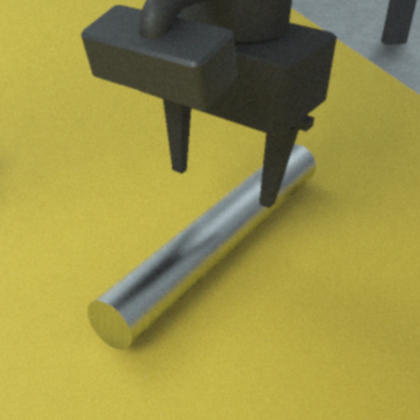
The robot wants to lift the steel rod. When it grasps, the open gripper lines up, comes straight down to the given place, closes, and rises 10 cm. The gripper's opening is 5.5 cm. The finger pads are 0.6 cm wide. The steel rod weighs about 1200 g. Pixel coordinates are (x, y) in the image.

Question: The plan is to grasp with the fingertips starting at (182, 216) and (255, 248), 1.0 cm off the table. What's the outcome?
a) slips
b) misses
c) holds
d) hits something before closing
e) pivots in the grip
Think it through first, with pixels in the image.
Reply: Way in: clear.
The fingers overlap it by 2.0 cm from their tips.
Width at the pads: 2.9 cm
Once gripped, the pads press on it head-on.
Weight: about 1200 g
Center of mass: (220, 229), 0.2 cm horizontally from the middle of where it's gripped
The pads can hold that.
Answer: c
